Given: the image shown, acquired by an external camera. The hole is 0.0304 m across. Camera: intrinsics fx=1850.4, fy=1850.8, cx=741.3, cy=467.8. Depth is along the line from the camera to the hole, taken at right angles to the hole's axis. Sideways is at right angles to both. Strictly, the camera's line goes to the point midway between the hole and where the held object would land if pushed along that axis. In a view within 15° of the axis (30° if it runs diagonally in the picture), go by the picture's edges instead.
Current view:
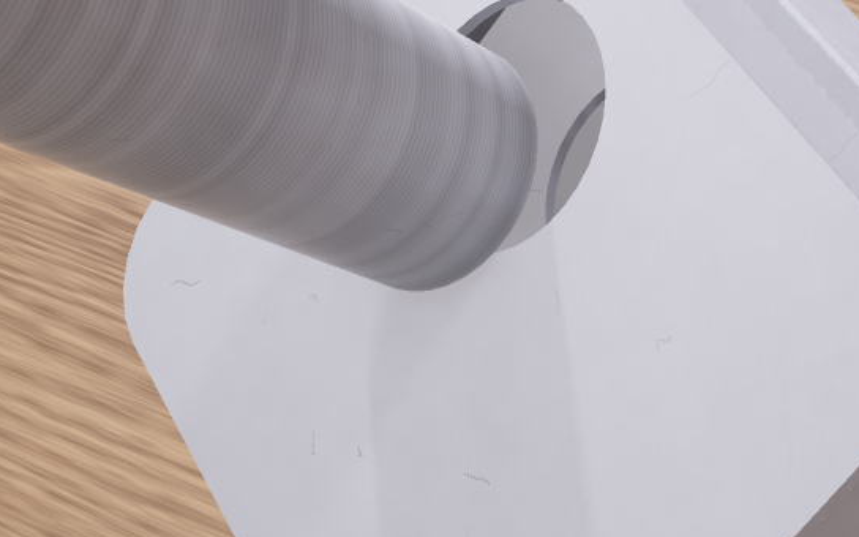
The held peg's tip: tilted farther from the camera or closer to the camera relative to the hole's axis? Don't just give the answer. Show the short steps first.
Tip at (434, 167)
30 mm back along its center line: (241, 77)
If it were straight, that would be at (222, 80)
The difference has a component of 16.0 px closer to the camera
At about 5.95 px/mm, that's 16.0 / 5.95 = 2.7 mm
Its back end leans asin(2.7 / 30) = 5° that way, so its tip points farther from the camera
Final answer: farther
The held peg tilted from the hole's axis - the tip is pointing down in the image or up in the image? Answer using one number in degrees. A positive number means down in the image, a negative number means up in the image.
2
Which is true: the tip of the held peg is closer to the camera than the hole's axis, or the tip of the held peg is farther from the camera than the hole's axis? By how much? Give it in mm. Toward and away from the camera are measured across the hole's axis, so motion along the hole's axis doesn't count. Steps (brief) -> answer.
Tip at (434, 167), hole at (501, 123)
Gap along the axis ≈ 1.5 mm
Pushed straight in, it lands at (444, 171)
Its miss has a component of 35.1 px farther from the camera
Scale that way ≈ 5.98 px/mm
Offset = 35.1 / 5.98 = 5.9 mm
Final answer: farther, 5.9 mm
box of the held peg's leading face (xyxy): [337, 44, 537, 291]
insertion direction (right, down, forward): [0.58, 0.16, 0.80]
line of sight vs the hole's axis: 48 degrees
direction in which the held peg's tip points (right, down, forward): [0.50, 0.16, 0.85]
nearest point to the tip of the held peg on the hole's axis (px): (492, 118)
